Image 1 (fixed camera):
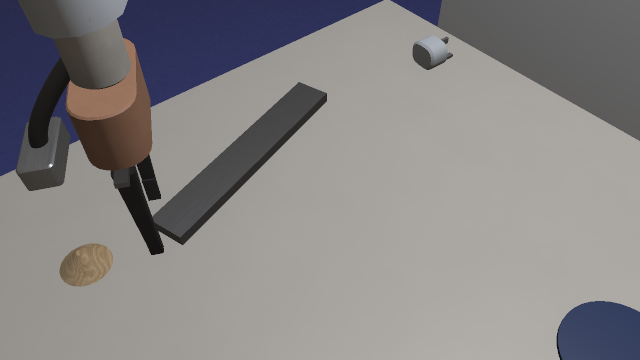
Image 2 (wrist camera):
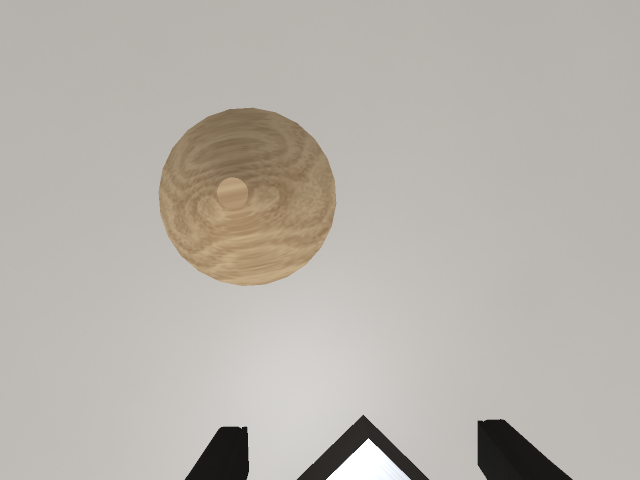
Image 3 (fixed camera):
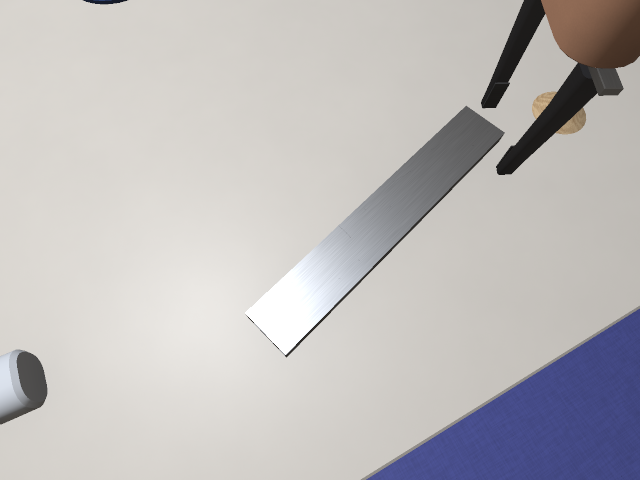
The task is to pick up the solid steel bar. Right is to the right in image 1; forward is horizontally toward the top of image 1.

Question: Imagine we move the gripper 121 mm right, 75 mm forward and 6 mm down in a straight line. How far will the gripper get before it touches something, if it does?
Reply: About 15 mm
